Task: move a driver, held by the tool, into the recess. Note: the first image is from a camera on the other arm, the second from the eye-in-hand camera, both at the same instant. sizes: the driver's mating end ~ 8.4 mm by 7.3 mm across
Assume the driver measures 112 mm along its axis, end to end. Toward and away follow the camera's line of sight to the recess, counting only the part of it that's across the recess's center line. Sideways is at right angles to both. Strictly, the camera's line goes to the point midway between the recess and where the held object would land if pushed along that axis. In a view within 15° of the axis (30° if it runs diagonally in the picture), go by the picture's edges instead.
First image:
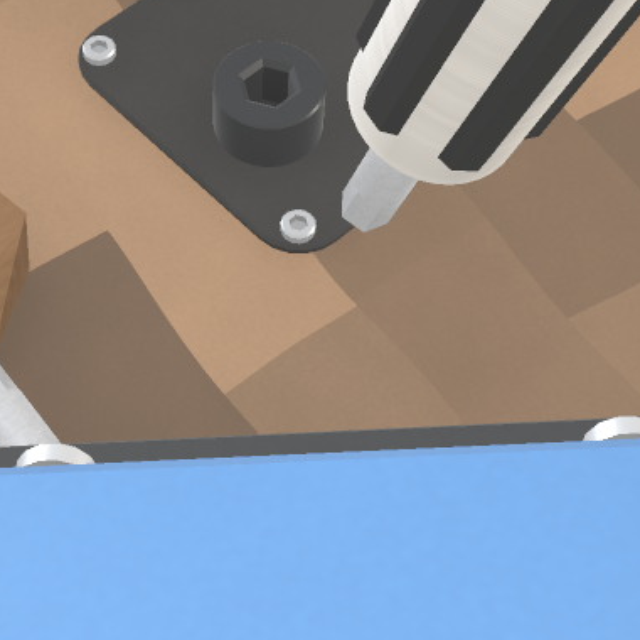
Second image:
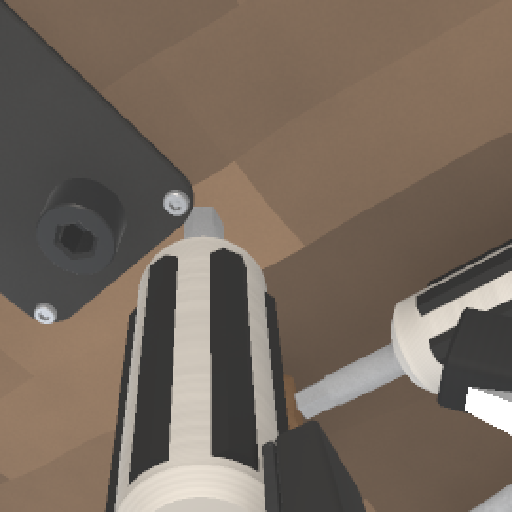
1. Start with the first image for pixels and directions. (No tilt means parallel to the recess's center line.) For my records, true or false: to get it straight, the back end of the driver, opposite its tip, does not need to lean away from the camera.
False
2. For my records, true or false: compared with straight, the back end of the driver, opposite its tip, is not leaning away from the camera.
True
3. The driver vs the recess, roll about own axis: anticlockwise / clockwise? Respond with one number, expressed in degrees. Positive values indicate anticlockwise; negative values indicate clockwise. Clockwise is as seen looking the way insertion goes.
-15.5
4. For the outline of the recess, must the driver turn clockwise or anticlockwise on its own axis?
anticlockwise
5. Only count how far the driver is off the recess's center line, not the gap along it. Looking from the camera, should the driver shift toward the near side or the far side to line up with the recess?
Far side
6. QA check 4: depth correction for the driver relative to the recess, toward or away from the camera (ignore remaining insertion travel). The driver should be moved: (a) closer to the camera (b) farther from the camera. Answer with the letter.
b
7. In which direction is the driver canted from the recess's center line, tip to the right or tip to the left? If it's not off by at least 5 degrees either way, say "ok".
left
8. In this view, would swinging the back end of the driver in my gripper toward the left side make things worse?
No
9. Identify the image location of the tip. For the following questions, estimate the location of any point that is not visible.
[364, 208]
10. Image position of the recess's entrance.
[269, 82]
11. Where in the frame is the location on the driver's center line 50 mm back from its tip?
[470, 49]
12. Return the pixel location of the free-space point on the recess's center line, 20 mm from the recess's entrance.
[271, 3]
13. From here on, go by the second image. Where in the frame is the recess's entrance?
[75, 241]
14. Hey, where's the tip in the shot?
[203, 222]
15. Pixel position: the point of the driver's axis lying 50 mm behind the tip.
[202, 333]
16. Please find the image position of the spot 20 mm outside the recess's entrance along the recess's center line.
[53, 293]
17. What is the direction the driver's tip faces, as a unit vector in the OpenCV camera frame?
[0.00, -0.63, 0.78]
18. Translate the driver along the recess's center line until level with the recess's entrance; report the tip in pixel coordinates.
[212, 194]
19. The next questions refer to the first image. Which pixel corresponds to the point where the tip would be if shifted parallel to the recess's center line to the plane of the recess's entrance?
[359, 247]
